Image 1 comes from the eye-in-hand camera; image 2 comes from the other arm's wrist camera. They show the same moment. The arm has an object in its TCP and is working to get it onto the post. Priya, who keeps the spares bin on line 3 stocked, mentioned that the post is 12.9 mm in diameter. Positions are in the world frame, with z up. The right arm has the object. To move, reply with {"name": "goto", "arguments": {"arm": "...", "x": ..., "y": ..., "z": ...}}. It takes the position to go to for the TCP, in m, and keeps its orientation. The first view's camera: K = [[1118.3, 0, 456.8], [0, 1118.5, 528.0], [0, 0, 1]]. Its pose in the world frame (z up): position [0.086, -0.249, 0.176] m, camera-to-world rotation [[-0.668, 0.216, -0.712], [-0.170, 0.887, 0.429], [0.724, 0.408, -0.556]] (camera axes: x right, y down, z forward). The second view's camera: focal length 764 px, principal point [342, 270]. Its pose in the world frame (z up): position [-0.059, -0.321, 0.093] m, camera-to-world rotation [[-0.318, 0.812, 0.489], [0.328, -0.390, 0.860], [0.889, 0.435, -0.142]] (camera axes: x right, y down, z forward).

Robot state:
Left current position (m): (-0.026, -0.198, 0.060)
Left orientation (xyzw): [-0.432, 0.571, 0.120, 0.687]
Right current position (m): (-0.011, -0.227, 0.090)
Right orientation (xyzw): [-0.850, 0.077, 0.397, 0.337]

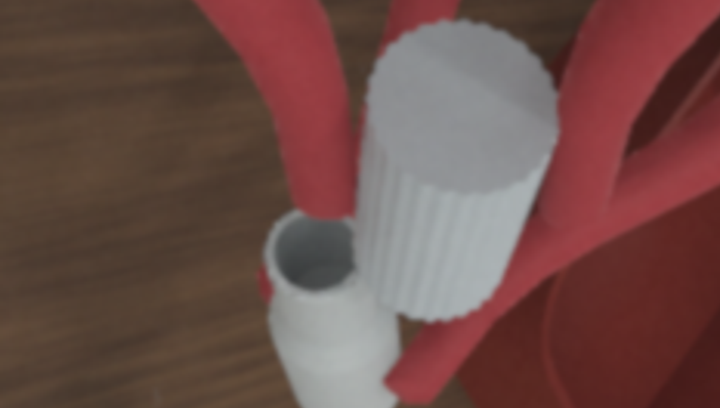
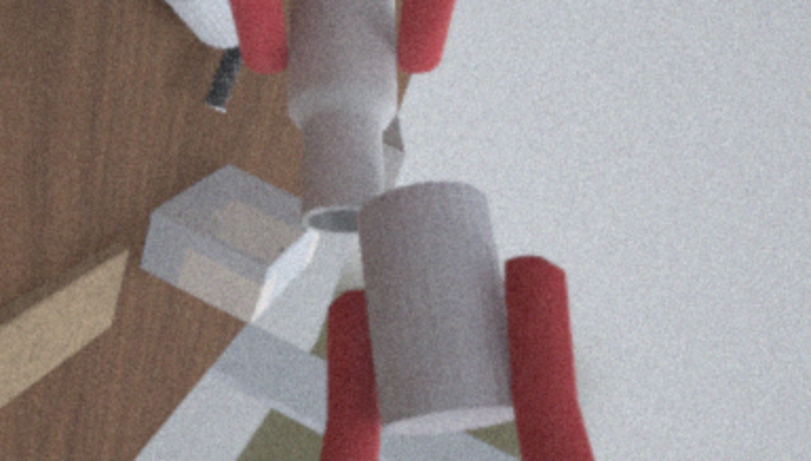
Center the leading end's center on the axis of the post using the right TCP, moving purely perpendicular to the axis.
{"name": "goto", "arguments": {"arm": "right", "x": -0.002, "y": -0.225, "z": 0.080}}
